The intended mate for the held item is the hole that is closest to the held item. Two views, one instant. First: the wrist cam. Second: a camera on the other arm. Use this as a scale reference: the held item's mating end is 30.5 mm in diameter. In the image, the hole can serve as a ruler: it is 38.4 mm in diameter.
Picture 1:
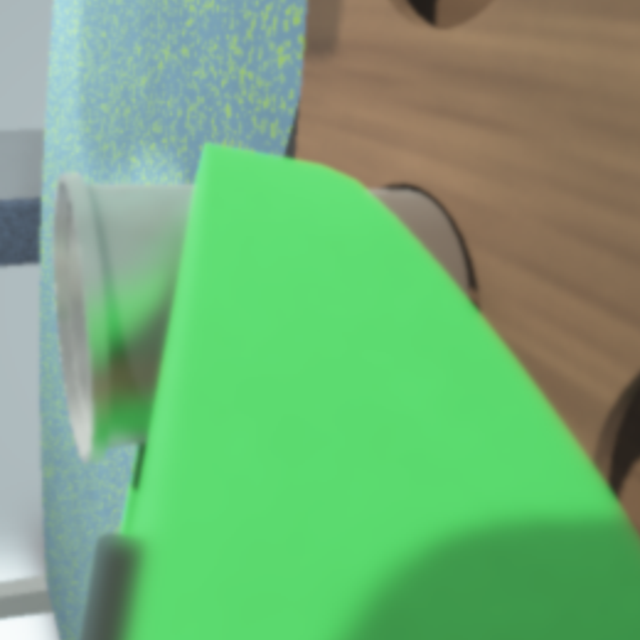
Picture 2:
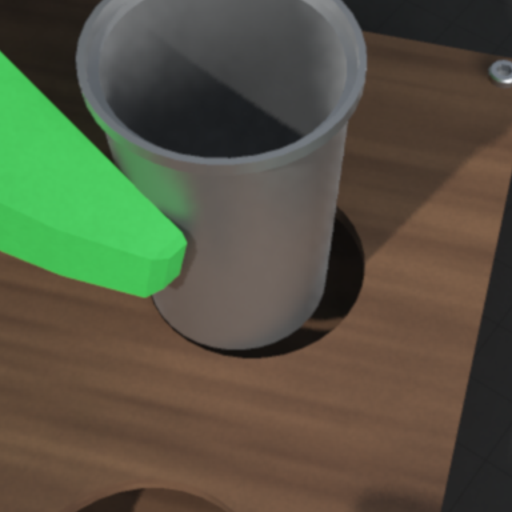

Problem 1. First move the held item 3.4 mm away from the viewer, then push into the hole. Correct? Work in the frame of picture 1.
Not yet. Tilt the held item's tail end 2 degrees toward the viewer, pivoting on its leading end. Then make that move, and slide it straight in.
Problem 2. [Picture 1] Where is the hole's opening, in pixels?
(400, 304)
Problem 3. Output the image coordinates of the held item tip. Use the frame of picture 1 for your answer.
(407, 290)
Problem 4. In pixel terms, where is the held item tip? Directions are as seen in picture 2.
(238, 273)
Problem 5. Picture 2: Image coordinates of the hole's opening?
(256, 263)
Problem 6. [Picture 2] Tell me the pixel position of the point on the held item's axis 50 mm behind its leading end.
(223, 58)
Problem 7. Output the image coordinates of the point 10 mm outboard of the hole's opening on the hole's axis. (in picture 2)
(252, 229)
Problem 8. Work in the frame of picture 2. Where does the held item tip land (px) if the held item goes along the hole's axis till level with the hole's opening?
(238, 276)
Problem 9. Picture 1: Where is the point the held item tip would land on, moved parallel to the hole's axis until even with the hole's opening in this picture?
(411, 290)
